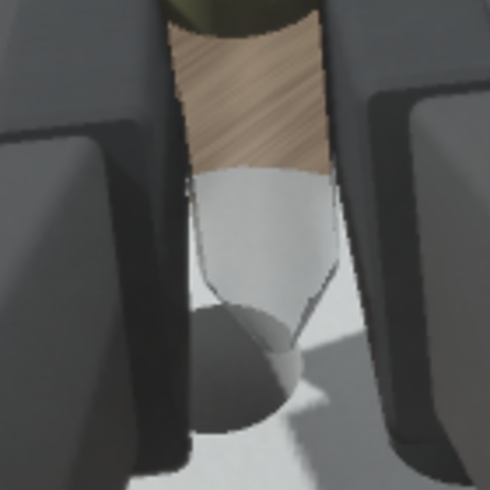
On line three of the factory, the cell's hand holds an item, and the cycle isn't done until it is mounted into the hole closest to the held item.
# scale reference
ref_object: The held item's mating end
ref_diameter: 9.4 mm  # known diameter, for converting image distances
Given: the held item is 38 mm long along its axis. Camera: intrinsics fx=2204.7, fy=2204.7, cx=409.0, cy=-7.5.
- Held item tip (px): (278, 341)
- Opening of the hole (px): (218, 367)
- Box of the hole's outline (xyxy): [135, 304, 302, 433]
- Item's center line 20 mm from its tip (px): (256, 129)
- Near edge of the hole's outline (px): (225, 433)
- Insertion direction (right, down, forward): [0.03, 0.76, 0.65]
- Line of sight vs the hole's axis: 40.6°
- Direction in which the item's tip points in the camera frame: [0.03, 0.76, 0.65]
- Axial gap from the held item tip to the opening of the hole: 2.1 mm
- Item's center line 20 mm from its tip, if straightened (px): (256, 129)
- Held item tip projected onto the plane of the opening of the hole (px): (280, 361)
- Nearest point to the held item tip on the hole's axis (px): (216, 347)
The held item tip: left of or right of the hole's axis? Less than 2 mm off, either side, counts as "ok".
Right
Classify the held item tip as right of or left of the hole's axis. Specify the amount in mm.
4.3 mm right
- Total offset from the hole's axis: 4.3 mm
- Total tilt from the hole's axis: 0.1°
